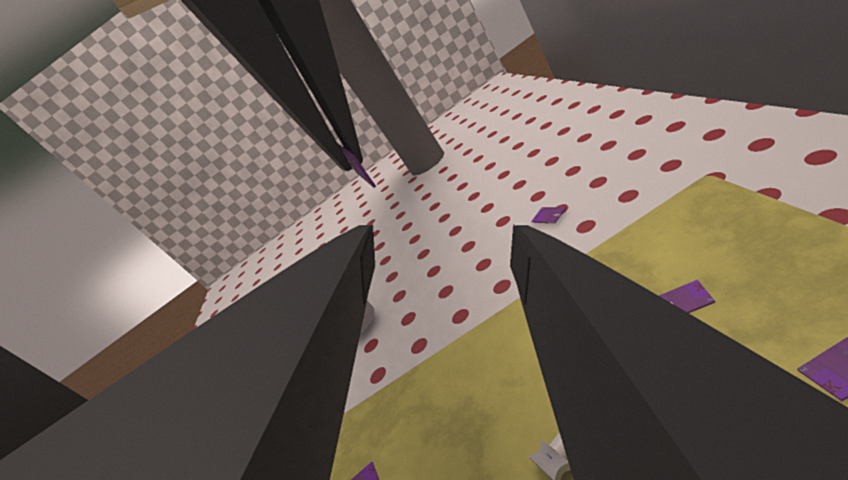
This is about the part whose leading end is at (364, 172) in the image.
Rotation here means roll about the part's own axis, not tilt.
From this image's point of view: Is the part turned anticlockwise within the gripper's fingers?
Yes
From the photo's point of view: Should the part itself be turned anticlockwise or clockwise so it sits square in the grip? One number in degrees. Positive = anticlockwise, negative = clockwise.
-9
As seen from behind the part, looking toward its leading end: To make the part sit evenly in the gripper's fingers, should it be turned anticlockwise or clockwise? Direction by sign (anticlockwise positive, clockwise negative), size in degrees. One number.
9
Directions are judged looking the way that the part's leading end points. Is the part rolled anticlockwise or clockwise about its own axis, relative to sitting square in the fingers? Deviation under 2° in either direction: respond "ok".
Clockwise
